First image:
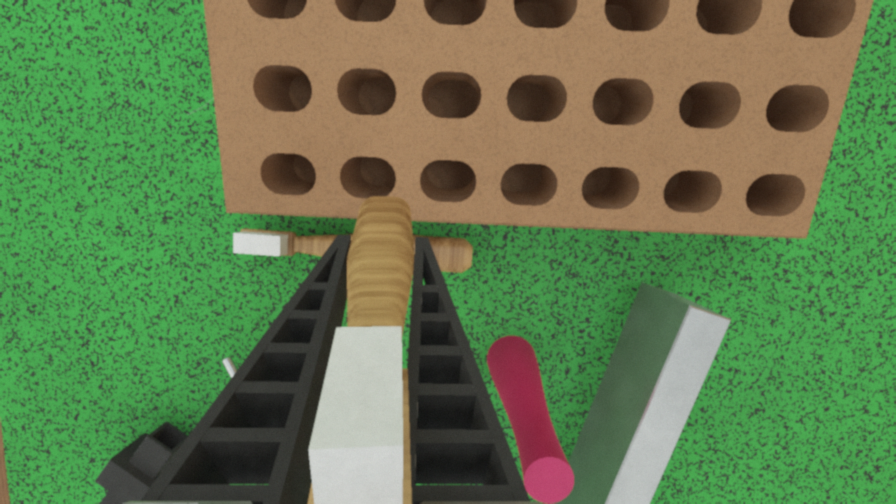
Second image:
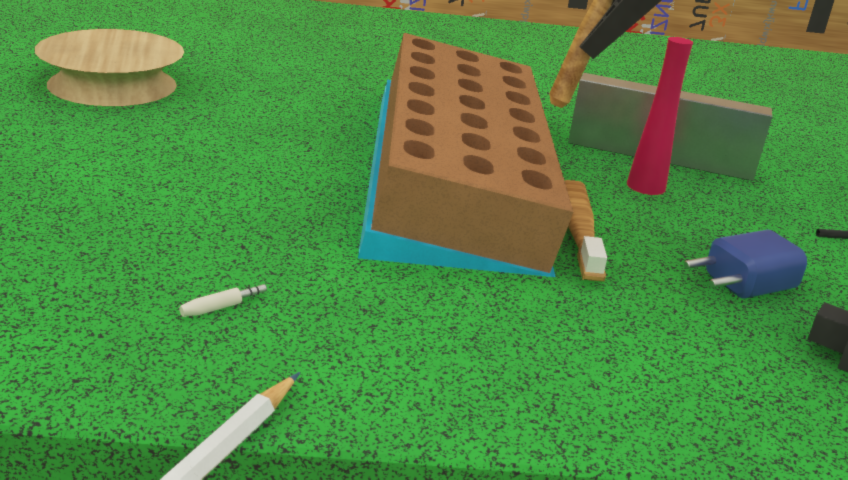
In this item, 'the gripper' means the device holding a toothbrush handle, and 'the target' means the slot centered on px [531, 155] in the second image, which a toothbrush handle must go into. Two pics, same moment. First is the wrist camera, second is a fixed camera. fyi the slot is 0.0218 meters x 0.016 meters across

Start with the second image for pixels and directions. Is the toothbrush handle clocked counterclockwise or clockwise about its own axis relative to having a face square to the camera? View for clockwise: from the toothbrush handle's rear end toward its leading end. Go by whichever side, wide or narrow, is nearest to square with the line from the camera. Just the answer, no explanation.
Counterclockwise
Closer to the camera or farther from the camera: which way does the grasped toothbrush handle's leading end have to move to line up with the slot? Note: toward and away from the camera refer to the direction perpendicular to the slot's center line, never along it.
Closer
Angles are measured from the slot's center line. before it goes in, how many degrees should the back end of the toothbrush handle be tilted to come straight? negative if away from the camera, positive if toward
+9°
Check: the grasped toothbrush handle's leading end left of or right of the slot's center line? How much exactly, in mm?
3.5 mm right
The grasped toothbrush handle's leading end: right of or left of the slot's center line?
Right
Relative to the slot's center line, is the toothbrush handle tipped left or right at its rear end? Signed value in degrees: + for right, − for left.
5
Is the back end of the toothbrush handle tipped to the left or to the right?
right
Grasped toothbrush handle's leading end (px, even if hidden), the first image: (385, 208)
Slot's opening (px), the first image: (367, 177)
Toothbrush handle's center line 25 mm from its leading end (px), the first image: (383, 236)
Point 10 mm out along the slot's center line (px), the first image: (362, 181)
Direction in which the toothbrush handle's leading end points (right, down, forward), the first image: [-0.10, -0.40, 0.91]
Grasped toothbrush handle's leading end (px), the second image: (556, 104)
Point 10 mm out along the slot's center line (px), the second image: (537, 139)
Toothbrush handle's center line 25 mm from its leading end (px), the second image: (575, 61)
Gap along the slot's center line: 27.4 mm
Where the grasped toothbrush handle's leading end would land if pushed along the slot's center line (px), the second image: (540, 150)
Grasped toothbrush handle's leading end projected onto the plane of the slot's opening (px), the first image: (397, 194)
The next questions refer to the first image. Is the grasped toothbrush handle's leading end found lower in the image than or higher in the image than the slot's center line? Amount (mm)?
6.6 mm lower
